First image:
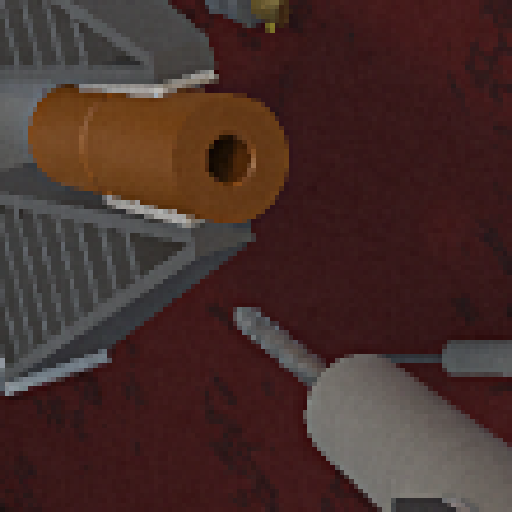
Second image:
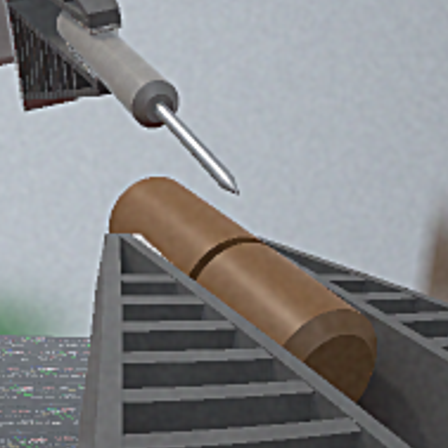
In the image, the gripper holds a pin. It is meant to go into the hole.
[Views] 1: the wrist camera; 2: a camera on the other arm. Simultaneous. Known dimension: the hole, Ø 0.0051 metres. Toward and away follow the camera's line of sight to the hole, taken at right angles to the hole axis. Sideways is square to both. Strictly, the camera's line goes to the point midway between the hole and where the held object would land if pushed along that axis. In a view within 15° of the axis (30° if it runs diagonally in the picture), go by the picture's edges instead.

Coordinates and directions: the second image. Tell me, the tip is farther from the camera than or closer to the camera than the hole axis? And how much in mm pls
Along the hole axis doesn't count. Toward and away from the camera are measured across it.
11.3 mm farther
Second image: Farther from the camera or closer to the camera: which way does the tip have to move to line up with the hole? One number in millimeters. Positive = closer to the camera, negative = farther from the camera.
11.3
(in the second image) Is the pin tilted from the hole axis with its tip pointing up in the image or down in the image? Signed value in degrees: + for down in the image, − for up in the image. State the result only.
9
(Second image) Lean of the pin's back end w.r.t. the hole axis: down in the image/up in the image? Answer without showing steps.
up
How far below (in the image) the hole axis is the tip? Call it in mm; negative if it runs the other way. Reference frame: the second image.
-10.9
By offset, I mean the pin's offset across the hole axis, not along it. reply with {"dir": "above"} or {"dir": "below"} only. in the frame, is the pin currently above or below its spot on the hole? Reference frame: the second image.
{"dir": "above"}
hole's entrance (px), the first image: (231, 159)
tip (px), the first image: (236, 310)
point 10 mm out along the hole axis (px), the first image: (274, 167)
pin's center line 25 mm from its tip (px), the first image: (313, 372)
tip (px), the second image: (237, 193)
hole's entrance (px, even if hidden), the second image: (152, 222)
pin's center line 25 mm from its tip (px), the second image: (179, 129)
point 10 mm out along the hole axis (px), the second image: (127, 201)
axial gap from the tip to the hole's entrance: 2.4 mm
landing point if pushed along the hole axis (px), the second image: (245, 198)
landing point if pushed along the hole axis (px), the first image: (227, 307)
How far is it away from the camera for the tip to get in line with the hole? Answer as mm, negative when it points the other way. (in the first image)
-3.8
